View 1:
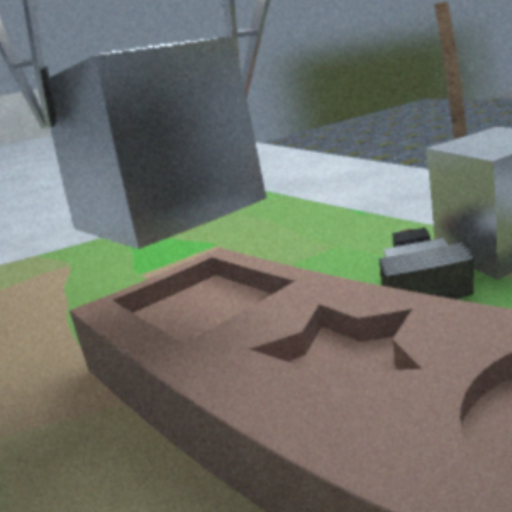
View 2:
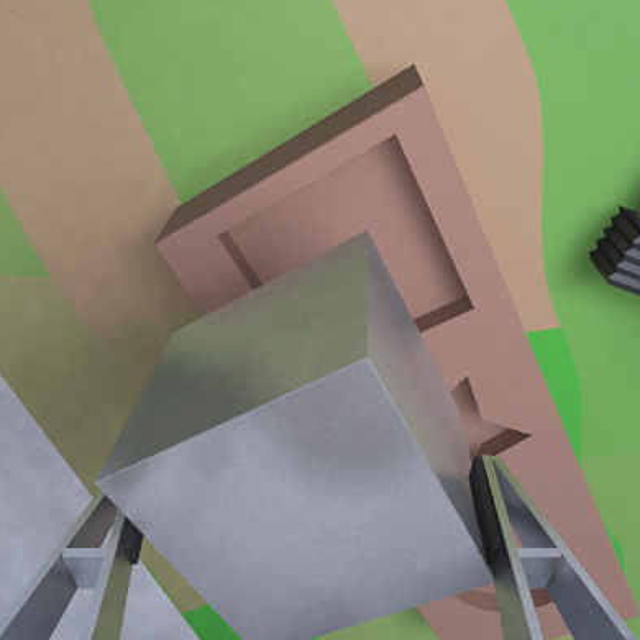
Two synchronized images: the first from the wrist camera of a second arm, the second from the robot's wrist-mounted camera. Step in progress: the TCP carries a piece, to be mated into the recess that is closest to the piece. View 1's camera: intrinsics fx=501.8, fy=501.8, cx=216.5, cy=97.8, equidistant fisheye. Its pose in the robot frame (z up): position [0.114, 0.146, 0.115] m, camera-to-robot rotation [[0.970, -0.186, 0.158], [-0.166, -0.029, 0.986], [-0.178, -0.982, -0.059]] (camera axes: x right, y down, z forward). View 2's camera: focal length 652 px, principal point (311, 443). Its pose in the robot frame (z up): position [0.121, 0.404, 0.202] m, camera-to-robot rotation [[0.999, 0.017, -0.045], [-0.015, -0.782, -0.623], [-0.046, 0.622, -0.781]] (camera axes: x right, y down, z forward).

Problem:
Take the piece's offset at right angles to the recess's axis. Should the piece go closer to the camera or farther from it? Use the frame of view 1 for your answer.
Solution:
Farther
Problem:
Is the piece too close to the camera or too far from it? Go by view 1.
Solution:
Too close
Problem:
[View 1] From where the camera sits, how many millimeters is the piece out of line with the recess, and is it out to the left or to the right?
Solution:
6.5 mm, to the left
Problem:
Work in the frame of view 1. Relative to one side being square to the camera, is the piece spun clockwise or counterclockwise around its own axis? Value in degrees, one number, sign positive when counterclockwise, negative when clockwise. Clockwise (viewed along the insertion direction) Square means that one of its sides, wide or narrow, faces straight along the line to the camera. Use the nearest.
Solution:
29
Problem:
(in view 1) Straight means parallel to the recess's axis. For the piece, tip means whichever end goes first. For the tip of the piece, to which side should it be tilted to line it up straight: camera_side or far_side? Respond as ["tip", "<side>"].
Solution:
["tip", "far_side"]
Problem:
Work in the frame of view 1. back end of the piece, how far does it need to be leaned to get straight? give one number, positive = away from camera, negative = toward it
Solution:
-3°
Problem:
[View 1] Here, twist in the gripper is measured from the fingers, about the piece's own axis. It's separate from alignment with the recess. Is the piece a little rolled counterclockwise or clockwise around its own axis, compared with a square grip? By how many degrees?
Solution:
counterclockwise, 30°
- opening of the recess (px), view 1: (200, 292)
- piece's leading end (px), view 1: (165, 216)
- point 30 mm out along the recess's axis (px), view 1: (185, 222)
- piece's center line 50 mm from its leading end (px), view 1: (135, 77)
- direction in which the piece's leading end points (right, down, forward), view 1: [0.21, 0.98, 0.02]
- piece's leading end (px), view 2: (320, 372)
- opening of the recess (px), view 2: (349, 273)
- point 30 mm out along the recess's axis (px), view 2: (349, 325)
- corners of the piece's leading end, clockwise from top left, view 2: (173, 332), (366, 229), (459, 410), (284, 481)
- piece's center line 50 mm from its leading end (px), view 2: (304, 509)
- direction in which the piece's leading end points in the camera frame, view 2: [0.07, -0.59, 0.81]
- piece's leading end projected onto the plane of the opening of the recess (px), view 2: (324, 304)
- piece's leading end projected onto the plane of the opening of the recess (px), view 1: (186, 306)
